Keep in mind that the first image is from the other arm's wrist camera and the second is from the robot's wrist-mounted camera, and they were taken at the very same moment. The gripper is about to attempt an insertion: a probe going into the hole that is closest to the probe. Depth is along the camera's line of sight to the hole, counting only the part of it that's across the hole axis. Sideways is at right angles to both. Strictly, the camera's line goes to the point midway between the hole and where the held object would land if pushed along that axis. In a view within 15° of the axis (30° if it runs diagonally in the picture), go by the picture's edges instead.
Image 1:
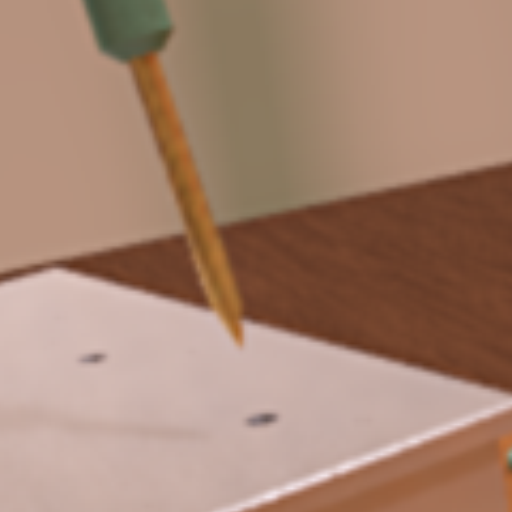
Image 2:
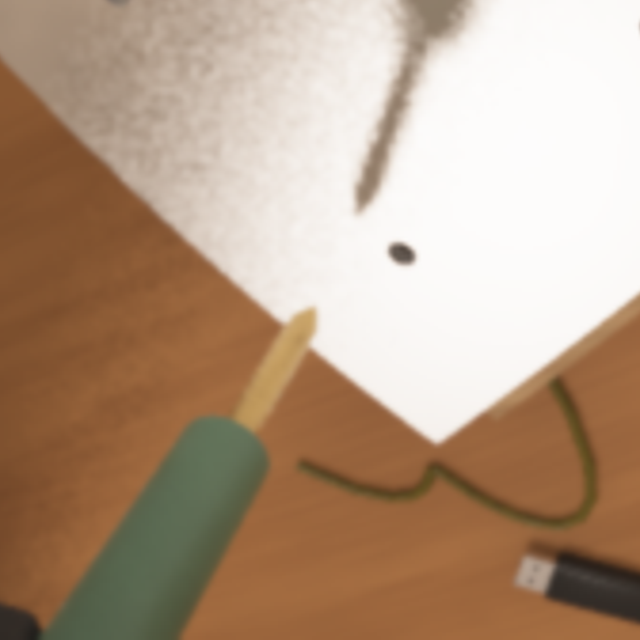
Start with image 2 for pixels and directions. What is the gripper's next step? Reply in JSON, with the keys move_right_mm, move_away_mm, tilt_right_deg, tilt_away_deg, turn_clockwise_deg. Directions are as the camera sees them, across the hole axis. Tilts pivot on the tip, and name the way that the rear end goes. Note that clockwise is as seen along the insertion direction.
{"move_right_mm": 6.1, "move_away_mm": -5.0, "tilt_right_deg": 0, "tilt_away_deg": 13, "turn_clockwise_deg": 0}
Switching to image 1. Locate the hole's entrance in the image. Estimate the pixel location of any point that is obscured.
[262, 419]
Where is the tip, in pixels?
[241, 347]
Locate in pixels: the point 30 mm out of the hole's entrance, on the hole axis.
[222, 185]
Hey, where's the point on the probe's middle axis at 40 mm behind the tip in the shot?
[130, 21]
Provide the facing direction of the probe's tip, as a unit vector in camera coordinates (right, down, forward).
[0.31, 0.94, 0.14]
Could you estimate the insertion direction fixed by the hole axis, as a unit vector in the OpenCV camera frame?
[0.13, 0.95, 0.28]
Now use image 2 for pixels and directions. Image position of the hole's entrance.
[401, 254]
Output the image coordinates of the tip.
[315, 306]
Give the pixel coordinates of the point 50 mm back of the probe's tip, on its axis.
[186, 517]
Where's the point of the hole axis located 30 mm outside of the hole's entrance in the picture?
[328, 395]
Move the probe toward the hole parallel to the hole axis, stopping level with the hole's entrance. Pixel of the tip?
[344, 255]
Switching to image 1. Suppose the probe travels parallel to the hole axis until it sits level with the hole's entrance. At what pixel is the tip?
[257, 441]
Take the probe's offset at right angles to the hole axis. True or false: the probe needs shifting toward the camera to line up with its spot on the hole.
False
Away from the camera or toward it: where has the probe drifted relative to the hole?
Toward it
